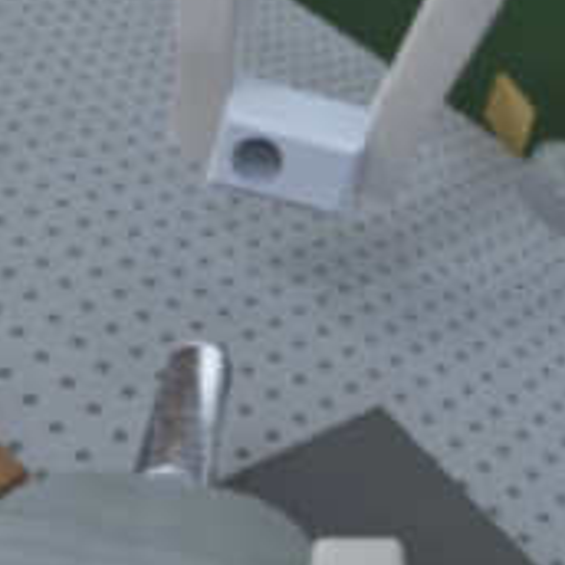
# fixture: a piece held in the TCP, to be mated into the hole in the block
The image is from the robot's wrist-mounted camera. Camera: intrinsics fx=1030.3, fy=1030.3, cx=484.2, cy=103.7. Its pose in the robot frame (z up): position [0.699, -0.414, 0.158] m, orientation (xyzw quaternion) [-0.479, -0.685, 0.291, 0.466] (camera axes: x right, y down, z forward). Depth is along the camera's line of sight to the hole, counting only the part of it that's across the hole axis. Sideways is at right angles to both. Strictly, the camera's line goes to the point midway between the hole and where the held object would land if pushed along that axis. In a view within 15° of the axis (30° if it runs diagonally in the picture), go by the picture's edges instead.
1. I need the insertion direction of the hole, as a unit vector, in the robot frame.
[-0.98, -0.13, -0.12]

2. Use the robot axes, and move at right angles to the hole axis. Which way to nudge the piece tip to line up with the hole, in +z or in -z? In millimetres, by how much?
+z, 9.3 mm

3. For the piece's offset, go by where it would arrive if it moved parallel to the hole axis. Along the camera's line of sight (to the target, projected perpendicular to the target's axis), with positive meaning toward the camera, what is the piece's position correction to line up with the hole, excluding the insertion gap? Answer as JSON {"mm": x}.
{"mm": 9.2}

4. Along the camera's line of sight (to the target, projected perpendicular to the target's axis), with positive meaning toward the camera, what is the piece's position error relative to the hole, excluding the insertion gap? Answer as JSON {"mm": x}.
{"mm": -9.2}

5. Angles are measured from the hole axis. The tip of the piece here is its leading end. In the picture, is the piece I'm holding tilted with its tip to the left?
Yes

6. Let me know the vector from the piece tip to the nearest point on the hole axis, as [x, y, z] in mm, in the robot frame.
[-0.7, -2.9, 9.3]

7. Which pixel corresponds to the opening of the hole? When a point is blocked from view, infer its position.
[257, 161]

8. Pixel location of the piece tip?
[199, 367]

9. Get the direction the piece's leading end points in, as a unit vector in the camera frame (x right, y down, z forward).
[-0.12, -0.32, 0.94]

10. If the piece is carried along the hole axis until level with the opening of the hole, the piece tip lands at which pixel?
[257, 204]

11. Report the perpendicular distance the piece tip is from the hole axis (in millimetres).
9.7 mm
